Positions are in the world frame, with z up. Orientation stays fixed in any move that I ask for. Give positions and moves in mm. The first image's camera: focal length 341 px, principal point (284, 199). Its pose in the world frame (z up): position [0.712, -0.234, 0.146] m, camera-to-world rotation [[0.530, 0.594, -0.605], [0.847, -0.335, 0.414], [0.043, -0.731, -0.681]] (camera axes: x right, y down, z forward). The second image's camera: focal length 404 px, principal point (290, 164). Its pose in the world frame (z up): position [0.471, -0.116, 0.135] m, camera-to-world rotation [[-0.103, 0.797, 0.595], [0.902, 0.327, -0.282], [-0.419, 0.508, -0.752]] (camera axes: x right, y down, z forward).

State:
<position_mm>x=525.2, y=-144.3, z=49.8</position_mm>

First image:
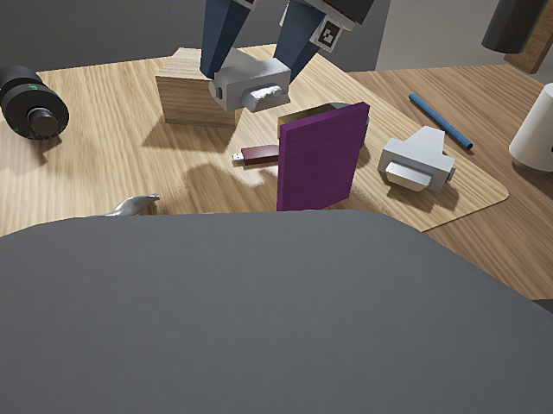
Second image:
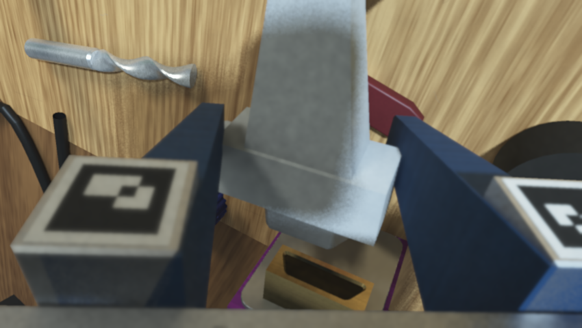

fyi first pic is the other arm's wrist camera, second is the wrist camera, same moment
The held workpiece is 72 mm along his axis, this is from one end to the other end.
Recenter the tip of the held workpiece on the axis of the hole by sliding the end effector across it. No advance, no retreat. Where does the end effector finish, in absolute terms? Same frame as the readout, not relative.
x=525.2, y=-136.7, z=46.7

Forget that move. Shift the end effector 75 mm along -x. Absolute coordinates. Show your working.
Now at x=525.2, y=-144.3, z=49.8
Move by x=-75.0, y=0.0, z=0.0
x: 525.2 - 75.0 = 450.2
y: -144.3 + 0.0 = -144.3
z: 49.8 + 0.0 = 49.8
Final answer: x=450.2, y=-144.3, z=49.8
